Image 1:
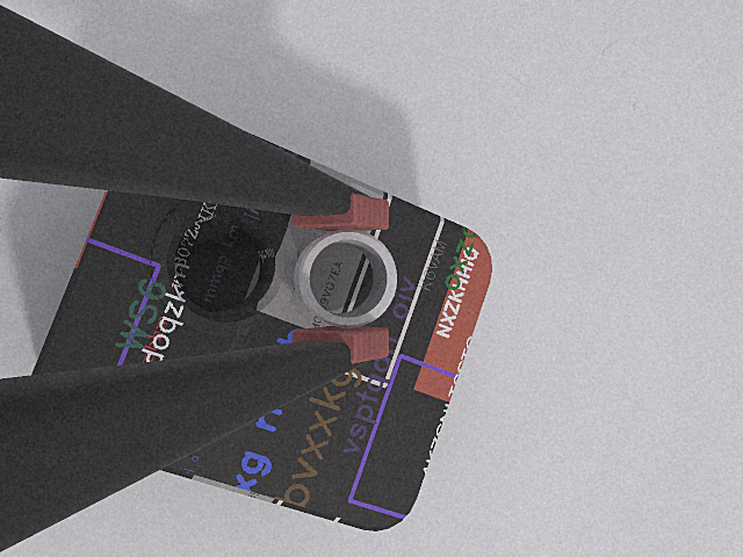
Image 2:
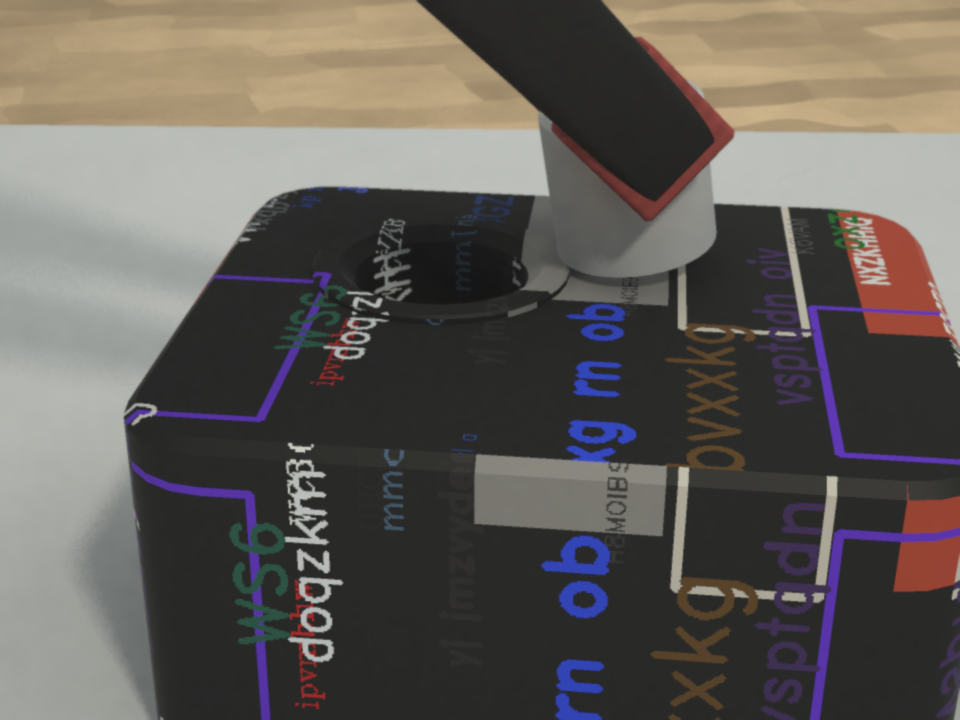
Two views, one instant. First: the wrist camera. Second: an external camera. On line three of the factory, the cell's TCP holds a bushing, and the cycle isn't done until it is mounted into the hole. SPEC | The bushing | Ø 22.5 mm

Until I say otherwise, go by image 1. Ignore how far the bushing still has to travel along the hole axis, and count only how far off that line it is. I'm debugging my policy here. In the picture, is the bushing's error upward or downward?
Downward
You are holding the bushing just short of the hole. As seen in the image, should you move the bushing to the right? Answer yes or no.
No
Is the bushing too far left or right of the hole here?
right
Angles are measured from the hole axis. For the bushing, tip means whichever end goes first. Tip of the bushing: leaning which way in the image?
Right
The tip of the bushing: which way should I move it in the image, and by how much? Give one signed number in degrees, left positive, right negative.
9.8°
